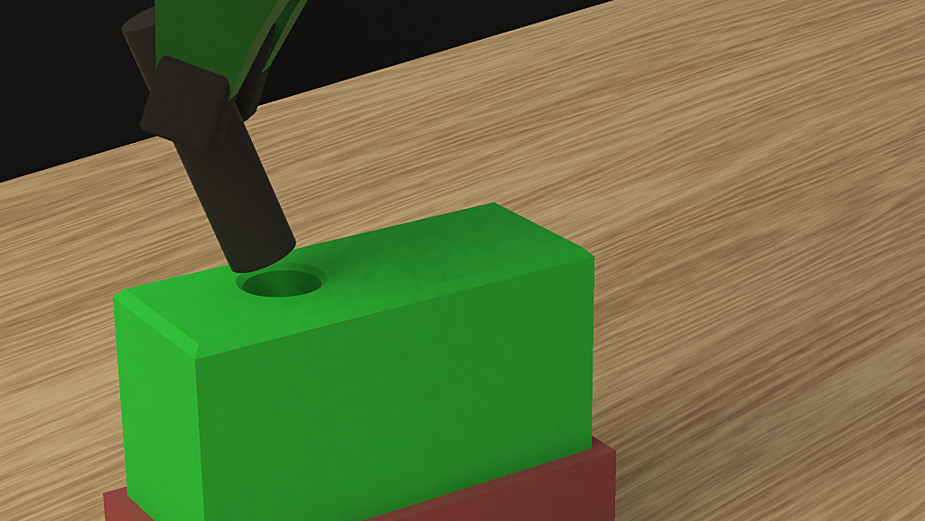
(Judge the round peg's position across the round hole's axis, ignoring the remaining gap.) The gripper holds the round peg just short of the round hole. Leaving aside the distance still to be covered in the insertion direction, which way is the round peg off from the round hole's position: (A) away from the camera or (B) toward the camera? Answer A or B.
B
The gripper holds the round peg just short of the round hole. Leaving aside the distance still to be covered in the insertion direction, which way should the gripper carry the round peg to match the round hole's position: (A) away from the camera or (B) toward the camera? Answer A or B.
A
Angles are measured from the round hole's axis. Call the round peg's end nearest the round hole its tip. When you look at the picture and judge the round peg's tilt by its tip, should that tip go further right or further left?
The tip should go further left.
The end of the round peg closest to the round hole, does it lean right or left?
It leans right.
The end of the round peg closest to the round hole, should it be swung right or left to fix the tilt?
It should be swung left.
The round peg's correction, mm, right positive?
3 mm
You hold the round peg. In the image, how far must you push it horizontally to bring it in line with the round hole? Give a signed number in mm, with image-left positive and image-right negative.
-3 mm
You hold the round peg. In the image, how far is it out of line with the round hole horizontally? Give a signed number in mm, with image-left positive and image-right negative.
+3 mm
